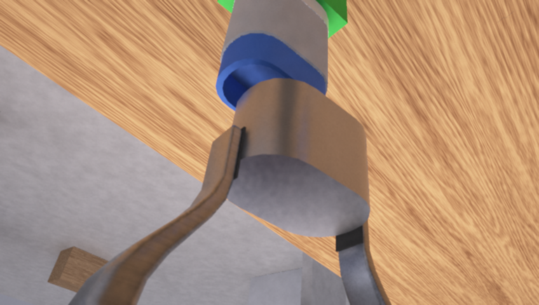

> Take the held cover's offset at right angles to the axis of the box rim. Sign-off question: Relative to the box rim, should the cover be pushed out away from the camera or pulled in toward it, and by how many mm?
In toward the camera, 1.4 mm
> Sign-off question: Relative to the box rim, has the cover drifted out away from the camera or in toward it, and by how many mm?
Out away from the camera, 1.4 mm
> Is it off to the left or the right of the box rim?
right
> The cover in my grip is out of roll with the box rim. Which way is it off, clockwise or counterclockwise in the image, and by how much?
Counterclockwise, by 2°.
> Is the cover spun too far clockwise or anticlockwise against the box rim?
anticlockwise
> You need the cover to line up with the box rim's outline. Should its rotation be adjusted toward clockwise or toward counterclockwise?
It should be adjusted toward clockwise.
